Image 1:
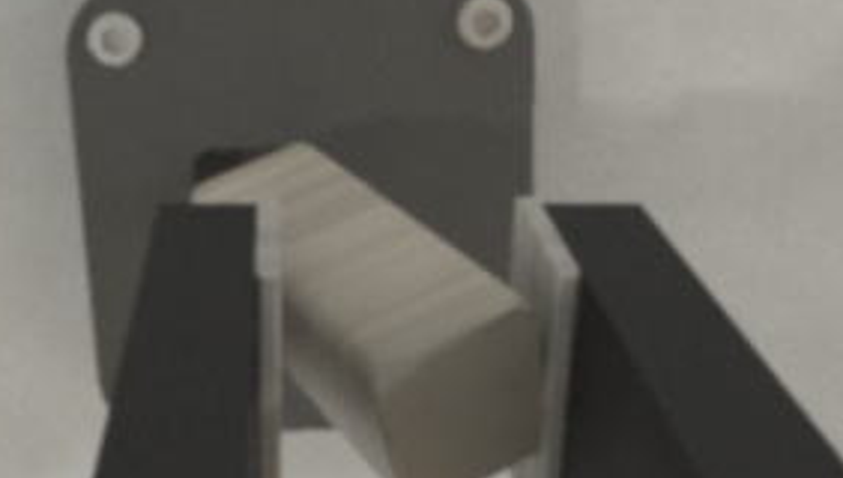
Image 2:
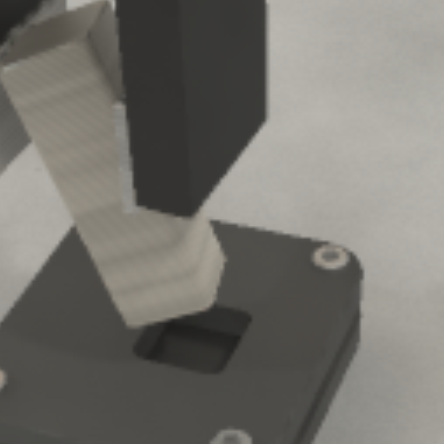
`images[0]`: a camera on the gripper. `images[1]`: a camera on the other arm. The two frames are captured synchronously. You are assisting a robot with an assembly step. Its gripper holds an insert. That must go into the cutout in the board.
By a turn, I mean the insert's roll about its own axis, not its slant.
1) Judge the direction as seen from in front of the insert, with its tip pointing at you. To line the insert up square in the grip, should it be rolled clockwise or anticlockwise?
Anticlockwise
